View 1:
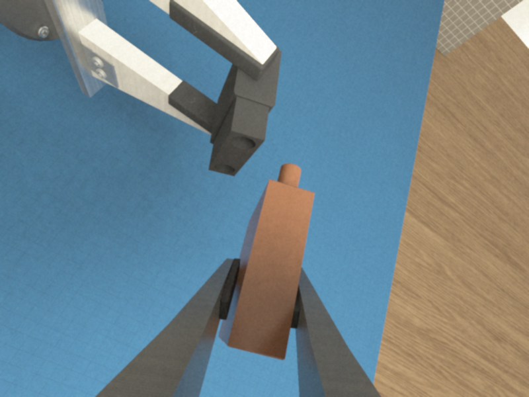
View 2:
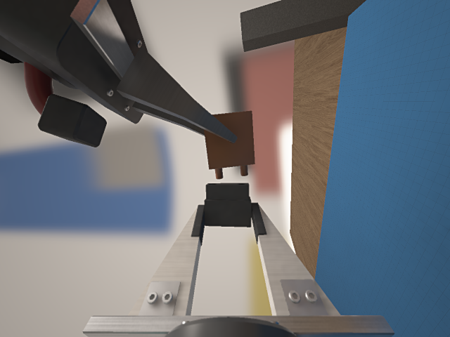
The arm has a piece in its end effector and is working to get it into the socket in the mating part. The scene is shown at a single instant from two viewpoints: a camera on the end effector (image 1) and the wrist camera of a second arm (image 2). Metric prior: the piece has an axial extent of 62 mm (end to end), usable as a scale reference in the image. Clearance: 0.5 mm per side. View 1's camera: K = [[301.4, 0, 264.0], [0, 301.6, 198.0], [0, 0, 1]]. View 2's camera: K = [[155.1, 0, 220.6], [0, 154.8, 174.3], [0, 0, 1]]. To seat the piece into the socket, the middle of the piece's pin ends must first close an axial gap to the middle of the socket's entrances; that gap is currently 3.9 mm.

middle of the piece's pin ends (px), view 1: [282, 182]
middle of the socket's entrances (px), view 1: [232, 157]
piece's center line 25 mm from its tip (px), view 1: [269, 240]
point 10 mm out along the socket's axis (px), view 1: [228, 181]
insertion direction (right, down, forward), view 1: [0.12, -0.95, 0.30]
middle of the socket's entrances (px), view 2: [227, 183]
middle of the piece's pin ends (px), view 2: [232, 176]
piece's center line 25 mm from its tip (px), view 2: [229, 152]
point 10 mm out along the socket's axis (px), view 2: [227, 172]
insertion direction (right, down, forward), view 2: [0.02, 1.00, 0.09]
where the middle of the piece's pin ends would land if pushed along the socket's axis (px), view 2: [232, 180]
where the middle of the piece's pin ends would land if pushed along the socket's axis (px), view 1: [283, 173]
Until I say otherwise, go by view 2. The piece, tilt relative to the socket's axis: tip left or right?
right
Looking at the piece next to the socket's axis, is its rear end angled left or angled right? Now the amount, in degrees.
4.3 deg left
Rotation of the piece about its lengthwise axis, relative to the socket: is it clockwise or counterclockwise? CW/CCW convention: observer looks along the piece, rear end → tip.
counterclockwise
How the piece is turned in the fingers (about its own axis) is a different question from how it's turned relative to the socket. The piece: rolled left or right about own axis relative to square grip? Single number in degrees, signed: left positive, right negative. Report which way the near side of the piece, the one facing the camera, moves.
9.4
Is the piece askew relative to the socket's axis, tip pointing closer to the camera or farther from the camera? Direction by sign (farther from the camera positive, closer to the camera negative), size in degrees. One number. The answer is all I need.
8.1
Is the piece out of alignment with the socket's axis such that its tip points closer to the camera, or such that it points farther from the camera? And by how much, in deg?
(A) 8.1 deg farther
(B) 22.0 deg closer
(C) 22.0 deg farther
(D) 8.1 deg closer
A
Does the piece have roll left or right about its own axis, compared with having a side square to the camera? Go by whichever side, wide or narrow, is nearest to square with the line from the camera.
right
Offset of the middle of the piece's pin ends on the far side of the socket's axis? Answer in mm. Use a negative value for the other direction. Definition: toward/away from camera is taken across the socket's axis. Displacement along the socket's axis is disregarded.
22.4
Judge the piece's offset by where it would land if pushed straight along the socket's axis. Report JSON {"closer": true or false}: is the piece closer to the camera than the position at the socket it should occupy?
{"closer": false}
